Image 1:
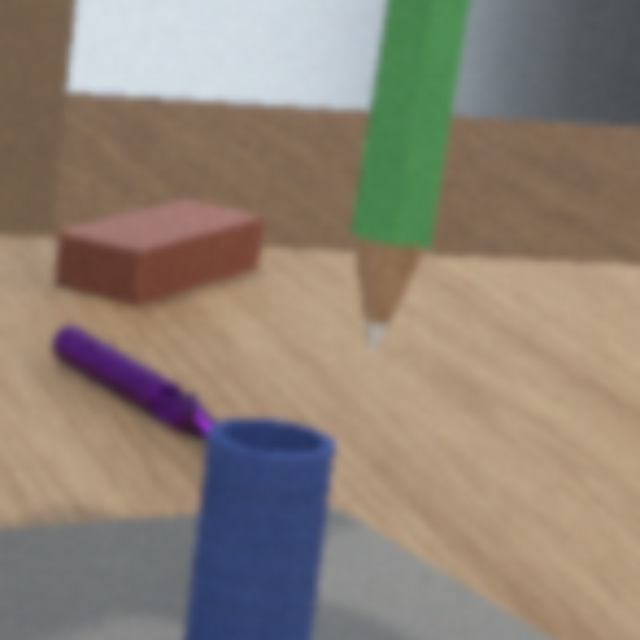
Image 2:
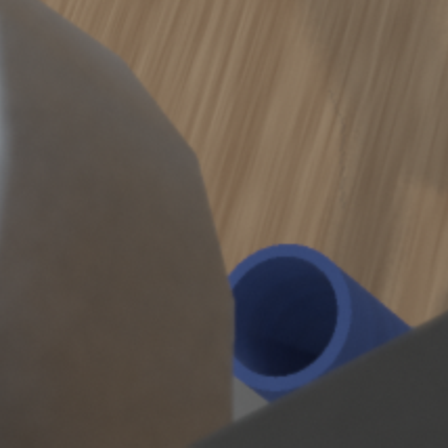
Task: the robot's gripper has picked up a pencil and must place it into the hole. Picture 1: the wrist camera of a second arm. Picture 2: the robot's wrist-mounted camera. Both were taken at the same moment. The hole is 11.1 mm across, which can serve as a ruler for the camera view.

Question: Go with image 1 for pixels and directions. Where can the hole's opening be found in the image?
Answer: [271, 437]
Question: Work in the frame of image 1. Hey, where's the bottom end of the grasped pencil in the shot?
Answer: [372, 349]
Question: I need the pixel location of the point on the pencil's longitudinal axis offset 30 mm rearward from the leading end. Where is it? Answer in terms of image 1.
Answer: [418, 62]
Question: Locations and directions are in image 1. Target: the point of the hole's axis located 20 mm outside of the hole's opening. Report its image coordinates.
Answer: [294, 252]
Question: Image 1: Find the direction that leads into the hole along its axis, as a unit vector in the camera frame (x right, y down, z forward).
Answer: [-0.11, 0.98, 0.13]
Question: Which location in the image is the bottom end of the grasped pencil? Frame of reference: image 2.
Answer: [156, 163]
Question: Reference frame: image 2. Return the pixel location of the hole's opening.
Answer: [279, 315]
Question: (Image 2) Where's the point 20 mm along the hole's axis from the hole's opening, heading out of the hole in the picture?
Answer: [138, 202]
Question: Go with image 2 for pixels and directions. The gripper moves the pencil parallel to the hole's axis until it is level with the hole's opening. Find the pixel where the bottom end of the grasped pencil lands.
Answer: [234, 227]
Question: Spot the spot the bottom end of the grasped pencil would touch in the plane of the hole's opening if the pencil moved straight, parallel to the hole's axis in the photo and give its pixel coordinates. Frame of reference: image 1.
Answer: [358, 460]
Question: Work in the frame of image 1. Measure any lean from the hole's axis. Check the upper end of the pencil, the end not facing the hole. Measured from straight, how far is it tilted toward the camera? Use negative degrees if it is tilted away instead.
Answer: -4°
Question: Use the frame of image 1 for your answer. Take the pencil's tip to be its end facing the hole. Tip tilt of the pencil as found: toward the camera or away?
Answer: As found, the tip is tilted 4° toward the camera.
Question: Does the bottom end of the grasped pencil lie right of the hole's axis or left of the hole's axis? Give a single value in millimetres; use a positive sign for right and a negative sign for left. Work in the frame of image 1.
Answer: 9.3
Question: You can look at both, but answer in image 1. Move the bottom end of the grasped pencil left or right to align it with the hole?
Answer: left
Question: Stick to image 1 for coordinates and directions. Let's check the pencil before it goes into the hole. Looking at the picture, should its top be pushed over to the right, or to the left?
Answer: Left
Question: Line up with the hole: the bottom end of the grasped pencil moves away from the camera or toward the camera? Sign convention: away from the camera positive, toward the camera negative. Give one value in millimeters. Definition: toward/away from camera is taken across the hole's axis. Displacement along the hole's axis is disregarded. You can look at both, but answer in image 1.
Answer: 4.5
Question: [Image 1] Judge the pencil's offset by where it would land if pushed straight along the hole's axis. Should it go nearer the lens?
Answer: No
